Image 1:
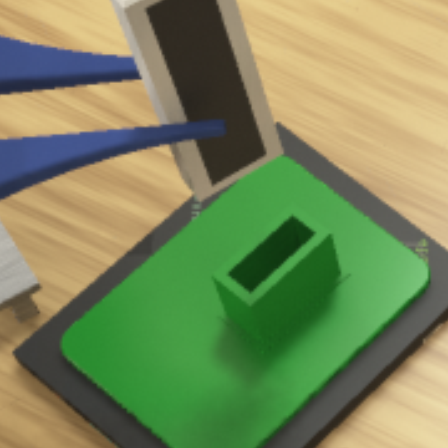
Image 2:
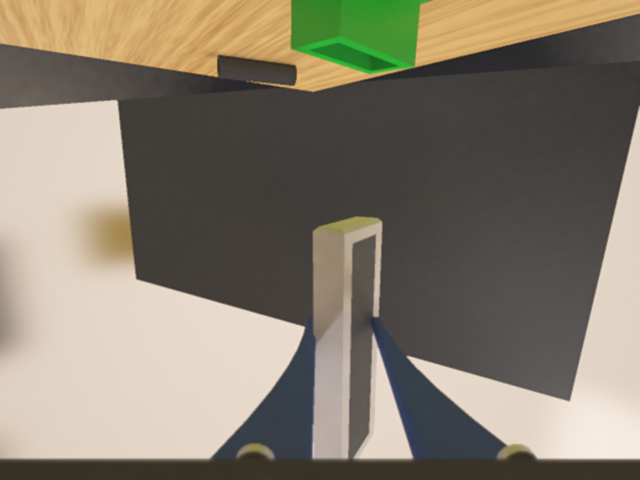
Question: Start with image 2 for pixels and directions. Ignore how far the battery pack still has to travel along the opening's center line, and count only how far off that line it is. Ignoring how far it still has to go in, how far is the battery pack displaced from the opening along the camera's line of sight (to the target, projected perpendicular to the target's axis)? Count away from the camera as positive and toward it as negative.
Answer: -3.5 mm
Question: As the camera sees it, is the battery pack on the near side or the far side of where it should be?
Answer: the near side
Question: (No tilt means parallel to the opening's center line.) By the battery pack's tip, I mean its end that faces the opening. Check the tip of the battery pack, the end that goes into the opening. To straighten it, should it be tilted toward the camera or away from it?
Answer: Toward the camera
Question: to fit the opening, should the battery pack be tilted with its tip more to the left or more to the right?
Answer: right
